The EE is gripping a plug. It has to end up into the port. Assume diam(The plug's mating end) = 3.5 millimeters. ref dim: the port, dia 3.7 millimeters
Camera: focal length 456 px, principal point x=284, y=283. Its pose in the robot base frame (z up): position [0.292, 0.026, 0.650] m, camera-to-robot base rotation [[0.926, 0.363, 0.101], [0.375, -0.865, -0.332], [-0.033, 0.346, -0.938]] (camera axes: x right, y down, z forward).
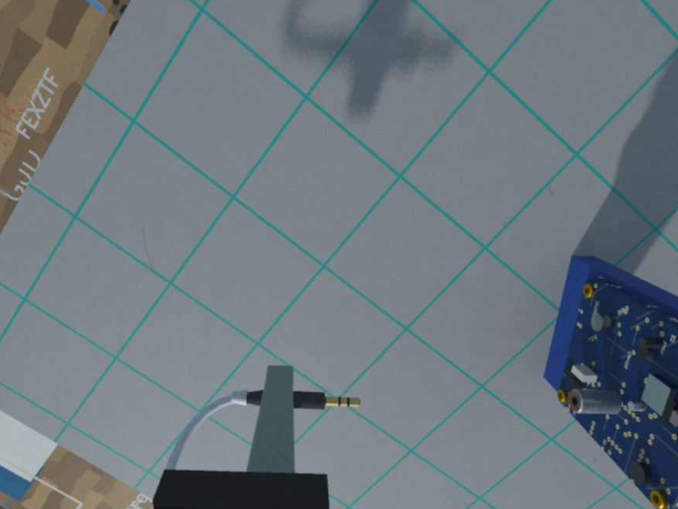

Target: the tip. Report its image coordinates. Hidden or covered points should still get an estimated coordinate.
x=359, y=402
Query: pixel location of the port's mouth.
x=574, y=401
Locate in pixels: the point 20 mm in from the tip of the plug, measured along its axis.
x=309, y=400
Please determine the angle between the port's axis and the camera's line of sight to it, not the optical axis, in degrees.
59.7 degrees
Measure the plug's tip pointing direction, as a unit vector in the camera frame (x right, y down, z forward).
[1.00, 0.04, -0.02]
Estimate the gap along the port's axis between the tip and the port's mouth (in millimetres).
85 mm
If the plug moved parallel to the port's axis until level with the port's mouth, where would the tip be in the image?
x=580, y=407
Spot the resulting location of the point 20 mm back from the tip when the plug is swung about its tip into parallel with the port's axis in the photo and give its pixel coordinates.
x=309, y=401
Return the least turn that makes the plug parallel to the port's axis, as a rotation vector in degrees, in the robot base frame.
[0, 0, 1]
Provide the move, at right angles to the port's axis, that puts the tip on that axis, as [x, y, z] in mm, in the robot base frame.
[-0.1, 0.3, -3.9]
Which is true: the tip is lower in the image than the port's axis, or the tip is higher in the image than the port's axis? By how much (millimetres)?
lower, 2 mm
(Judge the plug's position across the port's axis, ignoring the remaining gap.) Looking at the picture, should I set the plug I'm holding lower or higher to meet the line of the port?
higher
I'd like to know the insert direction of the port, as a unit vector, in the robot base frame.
[0.93, 0.37, 0.00]
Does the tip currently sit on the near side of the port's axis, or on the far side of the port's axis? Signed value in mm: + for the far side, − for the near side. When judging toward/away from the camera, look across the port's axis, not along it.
-3
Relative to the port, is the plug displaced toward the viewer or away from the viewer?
Toward the viewer
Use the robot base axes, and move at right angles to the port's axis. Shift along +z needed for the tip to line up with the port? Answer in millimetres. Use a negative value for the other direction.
-4
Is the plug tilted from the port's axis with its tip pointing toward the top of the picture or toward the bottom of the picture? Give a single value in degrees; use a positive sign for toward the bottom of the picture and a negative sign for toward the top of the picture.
1.0
